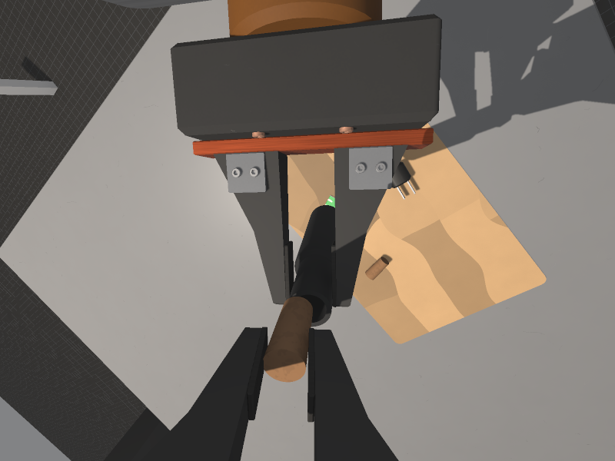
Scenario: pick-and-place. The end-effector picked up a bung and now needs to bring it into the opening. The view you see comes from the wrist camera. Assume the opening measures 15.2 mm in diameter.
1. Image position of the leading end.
(297, 309)
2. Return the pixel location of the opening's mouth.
(309, 309)
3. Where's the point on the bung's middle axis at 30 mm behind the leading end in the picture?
(284, 364)
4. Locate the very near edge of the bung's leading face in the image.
(300, 296)
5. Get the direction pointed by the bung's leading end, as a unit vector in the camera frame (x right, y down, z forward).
[0.13, -0.39, 0.91]
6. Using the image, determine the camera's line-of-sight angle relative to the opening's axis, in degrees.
39 deg
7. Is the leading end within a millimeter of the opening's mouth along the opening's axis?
yes
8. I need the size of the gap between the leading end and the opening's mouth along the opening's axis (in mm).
0.6 mm
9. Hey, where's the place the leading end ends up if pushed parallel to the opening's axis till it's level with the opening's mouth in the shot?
(298, 308)
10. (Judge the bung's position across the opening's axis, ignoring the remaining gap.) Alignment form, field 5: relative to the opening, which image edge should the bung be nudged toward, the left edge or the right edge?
Right edge
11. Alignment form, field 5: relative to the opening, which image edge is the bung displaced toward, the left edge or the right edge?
Left edge
